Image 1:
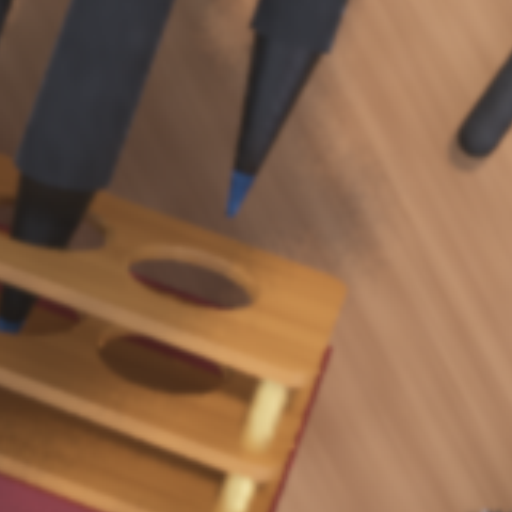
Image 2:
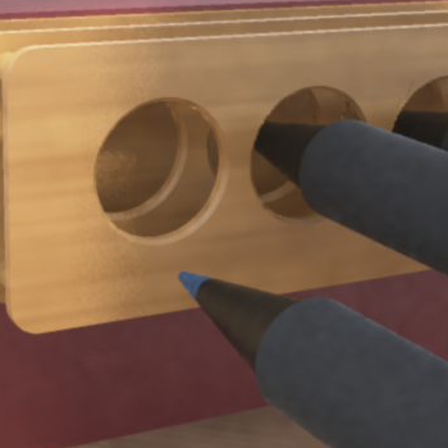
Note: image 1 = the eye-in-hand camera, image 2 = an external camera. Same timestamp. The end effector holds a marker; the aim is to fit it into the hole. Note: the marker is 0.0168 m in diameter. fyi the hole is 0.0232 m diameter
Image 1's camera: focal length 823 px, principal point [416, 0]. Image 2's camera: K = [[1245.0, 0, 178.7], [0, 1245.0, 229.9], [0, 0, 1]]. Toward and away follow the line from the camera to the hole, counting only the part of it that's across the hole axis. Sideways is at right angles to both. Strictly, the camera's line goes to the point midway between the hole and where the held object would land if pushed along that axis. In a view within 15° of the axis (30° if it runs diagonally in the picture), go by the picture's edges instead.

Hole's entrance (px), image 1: [194, 275]
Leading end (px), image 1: [230, 215]
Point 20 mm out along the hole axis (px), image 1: [231, 169]
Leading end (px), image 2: [182, 276]
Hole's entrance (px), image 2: [163, 172]
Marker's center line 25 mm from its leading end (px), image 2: [264, 328]
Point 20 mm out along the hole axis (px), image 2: [223, 204]
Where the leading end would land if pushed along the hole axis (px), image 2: [162, 262]
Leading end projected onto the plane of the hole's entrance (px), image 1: [217, 250]
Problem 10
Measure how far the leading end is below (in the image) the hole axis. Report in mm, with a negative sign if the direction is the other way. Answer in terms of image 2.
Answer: 13
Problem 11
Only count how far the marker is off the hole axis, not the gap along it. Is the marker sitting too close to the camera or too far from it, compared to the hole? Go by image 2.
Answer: Too far
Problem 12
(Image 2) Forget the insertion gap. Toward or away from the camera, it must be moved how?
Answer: Toward the camera
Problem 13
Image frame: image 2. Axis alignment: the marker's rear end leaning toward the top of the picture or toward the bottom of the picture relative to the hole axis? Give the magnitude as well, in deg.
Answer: 1 degree up
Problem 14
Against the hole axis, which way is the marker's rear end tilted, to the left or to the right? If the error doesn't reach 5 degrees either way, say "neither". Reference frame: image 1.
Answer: neither
